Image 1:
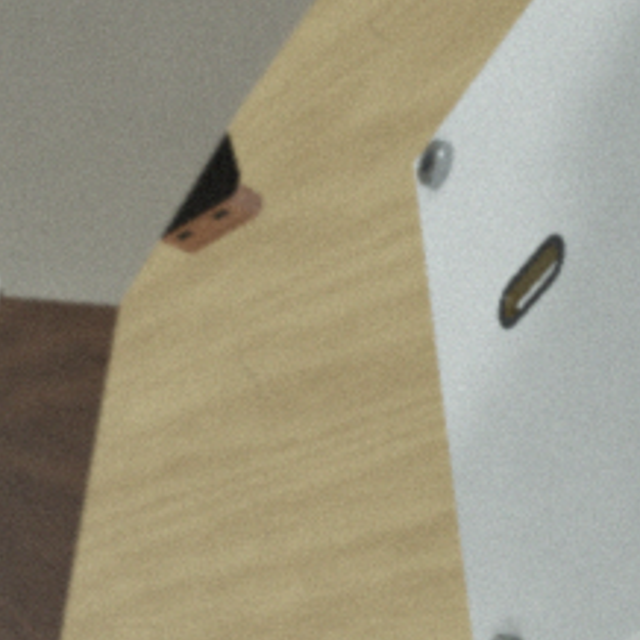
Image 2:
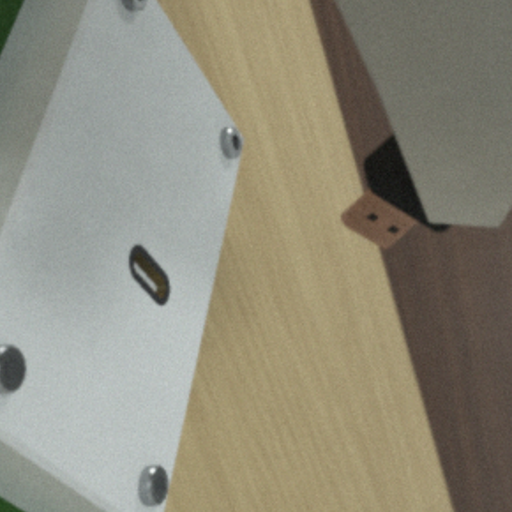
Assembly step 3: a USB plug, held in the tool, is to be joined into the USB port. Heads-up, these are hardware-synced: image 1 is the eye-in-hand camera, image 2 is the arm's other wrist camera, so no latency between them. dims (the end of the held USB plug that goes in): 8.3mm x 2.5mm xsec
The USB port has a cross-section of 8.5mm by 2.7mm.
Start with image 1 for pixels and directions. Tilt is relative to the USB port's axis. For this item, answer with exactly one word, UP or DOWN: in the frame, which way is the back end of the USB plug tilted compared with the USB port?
UP
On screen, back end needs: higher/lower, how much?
Lower, 6.8°
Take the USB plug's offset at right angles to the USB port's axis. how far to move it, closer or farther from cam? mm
farther, 2.3 mm
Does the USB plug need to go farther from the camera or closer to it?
Farther from the camera, by 2.3 mm.
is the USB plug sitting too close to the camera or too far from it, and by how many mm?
too close to the camera, 2.3 mm
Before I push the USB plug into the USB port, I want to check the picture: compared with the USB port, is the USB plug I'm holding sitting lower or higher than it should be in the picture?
lower
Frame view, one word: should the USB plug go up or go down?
up
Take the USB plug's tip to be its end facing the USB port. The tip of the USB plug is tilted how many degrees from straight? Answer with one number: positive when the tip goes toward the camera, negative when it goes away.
-32.7°
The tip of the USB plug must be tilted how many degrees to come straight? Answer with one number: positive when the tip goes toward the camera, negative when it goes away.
+32.7°
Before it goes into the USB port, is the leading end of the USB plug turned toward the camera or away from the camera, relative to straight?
away
